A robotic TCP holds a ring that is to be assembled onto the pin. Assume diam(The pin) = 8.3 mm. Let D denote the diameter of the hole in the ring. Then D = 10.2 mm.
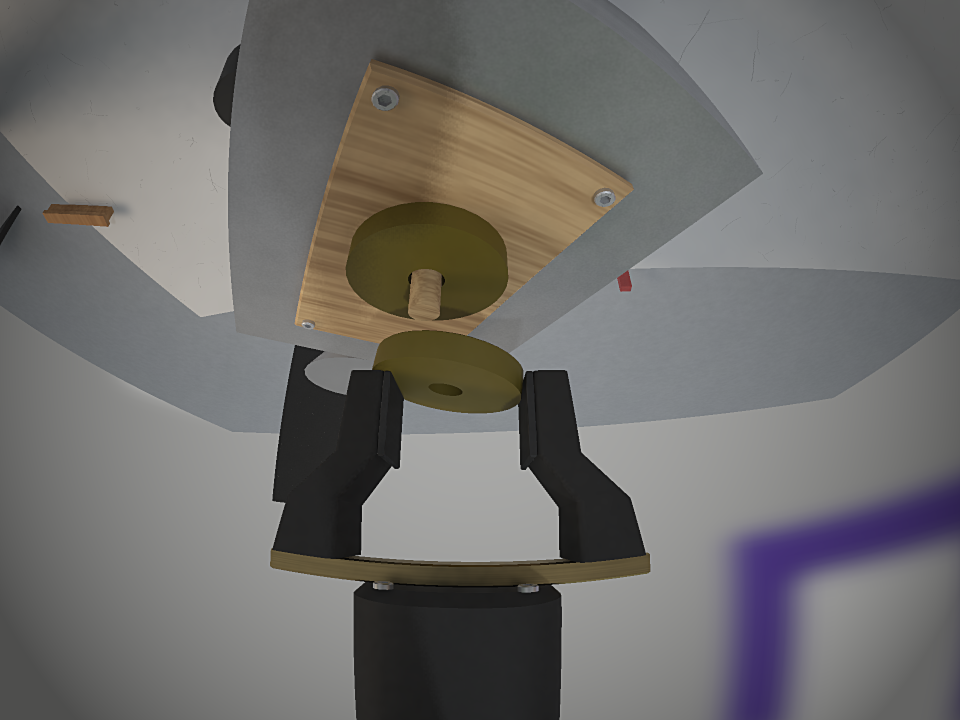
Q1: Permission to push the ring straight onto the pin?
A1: No. Swing the ring's tail end 8 degrees right, pivoting on its leading end. Shift the ring 7.9 mm left and 20.7 mm to the near side. Then push it straight on.

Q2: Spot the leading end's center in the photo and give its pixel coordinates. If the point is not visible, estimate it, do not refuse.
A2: (449, 366)

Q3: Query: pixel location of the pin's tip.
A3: (423, 313)

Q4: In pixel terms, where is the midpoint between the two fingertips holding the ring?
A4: (459, 384)

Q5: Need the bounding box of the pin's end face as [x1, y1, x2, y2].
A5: [408, 304, 439, 321]

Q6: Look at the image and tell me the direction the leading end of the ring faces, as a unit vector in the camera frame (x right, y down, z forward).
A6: [0.14, -0.90, 0.41]

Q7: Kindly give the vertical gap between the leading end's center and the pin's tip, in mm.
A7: 5.6 mm

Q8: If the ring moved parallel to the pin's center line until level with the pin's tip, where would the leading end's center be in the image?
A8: (450, 349)
